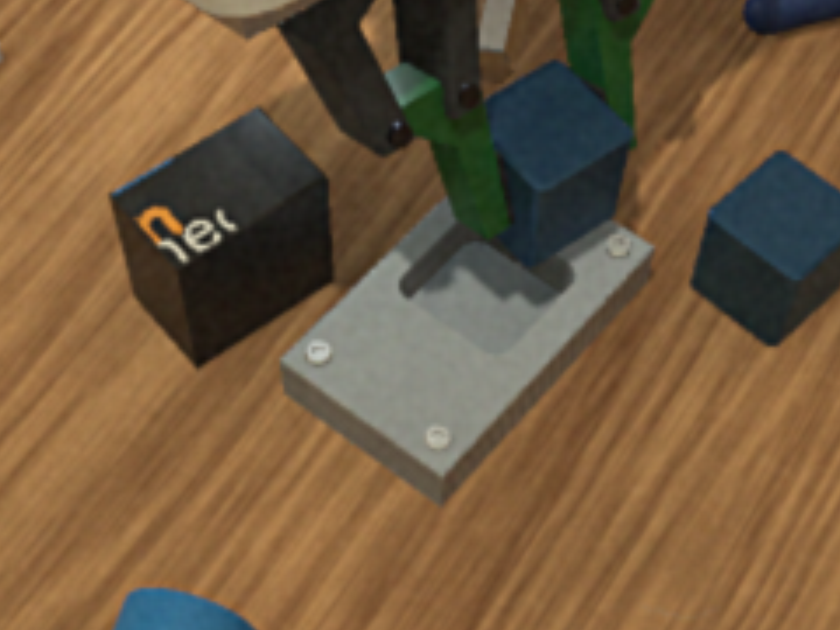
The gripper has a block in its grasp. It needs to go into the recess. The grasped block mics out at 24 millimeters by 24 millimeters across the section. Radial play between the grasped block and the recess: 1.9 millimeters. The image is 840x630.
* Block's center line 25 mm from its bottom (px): (549, 122)

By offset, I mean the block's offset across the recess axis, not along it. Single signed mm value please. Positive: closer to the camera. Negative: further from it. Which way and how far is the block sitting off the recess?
-14.3
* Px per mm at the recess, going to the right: 4.9
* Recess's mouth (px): (487, 279)
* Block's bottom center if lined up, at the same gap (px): (489, 258)
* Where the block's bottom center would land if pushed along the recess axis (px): (533, 227)
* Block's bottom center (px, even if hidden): (536, 205)

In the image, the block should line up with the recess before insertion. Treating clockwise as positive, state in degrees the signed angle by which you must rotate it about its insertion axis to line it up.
-13.2°

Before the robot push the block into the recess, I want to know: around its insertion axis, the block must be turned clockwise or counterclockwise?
Counterclockwise
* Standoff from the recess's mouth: 0.0072 m
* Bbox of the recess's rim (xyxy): [390, 202, 583, 361]

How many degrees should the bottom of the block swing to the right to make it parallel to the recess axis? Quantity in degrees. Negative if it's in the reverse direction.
1.1

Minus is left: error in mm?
8.4 mm

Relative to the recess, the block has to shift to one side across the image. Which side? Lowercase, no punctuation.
left
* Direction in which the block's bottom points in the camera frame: [-0.03, 0.45, 0.89]
